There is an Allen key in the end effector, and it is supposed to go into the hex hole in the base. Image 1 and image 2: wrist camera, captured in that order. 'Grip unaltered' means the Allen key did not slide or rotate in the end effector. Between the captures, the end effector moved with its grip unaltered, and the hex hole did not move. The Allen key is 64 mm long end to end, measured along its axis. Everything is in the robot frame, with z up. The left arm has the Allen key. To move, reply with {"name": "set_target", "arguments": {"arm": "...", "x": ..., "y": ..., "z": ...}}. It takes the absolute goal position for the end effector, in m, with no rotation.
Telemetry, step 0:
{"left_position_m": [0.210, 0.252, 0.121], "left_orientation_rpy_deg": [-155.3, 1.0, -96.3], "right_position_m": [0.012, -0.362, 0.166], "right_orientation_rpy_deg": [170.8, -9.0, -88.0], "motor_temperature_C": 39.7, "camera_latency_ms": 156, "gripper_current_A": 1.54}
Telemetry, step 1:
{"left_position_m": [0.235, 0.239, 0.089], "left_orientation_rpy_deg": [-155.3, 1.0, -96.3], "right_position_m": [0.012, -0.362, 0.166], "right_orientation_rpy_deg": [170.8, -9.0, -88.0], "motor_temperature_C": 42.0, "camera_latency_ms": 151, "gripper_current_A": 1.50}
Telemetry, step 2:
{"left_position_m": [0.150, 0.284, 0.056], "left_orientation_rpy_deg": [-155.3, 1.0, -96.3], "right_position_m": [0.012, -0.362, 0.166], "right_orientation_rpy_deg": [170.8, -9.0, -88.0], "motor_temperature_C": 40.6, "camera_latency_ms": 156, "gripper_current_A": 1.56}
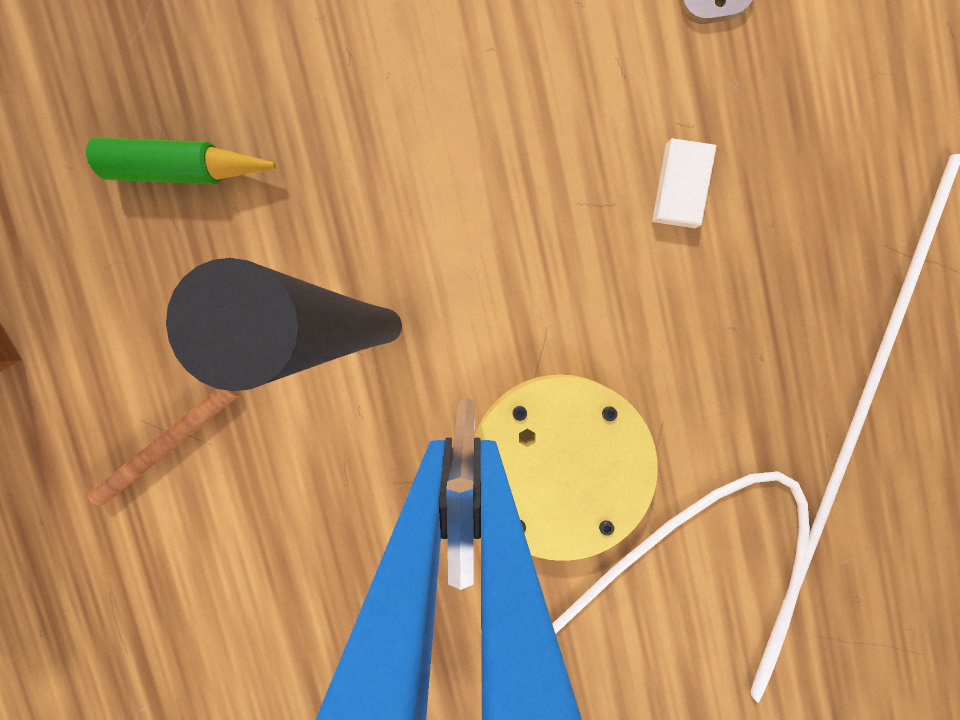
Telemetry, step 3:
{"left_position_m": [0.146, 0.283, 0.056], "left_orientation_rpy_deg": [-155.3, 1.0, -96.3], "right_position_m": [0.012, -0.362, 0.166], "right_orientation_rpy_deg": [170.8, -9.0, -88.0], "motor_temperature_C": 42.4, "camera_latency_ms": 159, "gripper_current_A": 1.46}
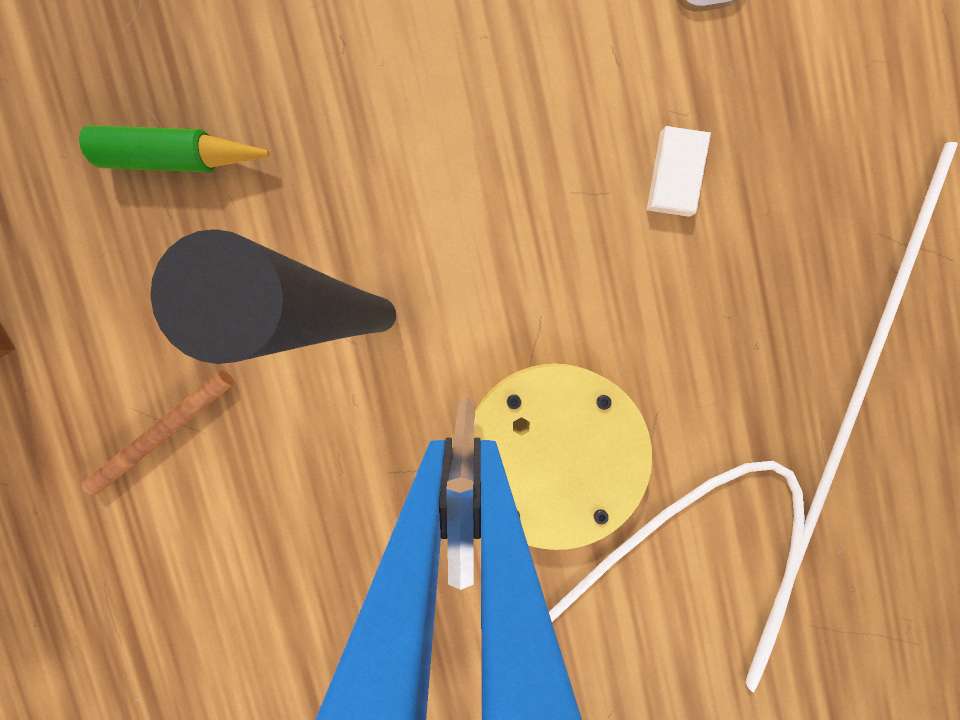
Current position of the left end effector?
[0.146, 0.283, 0.056]
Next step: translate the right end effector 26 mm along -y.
{"name": "set_target", "arguments": {"arm": "right", "x": 0.012, "y": -0.388, "z": 0.166}}
